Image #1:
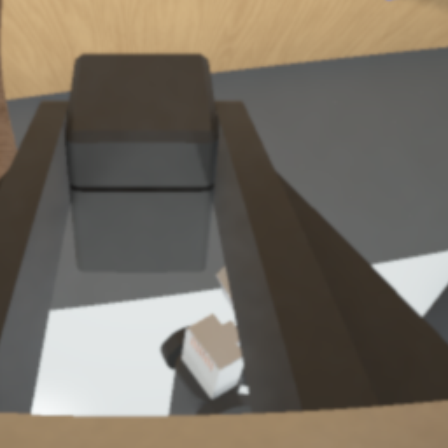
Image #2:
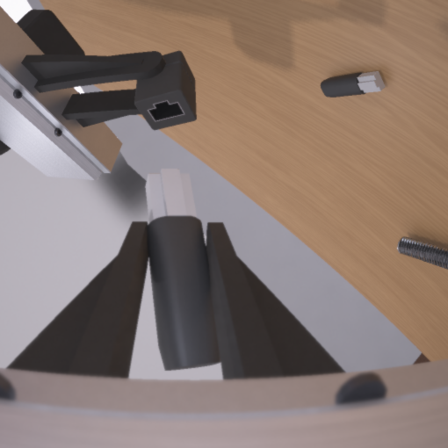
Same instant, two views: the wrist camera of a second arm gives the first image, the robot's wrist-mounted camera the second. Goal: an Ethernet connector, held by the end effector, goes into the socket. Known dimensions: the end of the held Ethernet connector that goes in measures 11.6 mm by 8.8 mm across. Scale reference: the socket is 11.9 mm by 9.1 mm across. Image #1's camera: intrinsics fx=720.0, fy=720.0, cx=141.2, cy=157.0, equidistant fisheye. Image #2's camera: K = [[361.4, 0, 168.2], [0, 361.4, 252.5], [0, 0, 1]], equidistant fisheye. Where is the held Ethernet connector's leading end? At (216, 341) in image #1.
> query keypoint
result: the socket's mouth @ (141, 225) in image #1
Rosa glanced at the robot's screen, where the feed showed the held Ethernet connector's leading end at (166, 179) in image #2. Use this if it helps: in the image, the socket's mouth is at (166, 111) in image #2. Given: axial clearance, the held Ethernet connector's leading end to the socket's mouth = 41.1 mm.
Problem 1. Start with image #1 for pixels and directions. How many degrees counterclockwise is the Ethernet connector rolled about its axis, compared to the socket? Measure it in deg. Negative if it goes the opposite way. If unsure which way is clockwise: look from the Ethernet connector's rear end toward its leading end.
-32
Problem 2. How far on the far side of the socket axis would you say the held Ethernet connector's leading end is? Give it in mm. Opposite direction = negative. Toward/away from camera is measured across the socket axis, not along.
+8.7
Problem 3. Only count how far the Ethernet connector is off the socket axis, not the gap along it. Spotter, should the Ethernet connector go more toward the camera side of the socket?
Yes
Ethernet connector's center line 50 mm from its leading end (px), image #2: (191, 358)
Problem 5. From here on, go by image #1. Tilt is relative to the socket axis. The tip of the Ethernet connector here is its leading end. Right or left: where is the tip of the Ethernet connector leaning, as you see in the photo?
right
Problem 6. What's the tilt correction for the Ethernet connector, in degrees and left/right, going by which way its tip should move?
2° left
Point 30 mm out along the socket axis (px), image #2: (164, 177)
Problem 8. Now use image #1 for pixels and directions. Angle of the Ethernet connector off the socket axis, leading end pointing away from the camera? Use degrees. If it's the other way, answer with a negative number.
-8
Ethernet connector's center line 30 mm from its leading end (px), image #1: (202, 397)
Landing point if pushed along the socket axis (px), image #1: (235, 192)
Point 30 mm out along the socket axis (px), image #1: (141, 339)
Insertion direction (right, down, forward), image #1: [0.00, -0.76, -0.65]
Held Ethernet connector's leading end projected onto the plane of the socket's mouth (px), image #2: (169, 80)
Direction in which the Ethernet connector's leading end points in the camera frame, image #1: [0.02, -0.66, -0.75]
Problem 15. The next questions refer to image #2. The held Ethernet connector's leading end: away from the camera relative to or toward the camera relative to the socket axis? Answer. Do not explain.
Toward
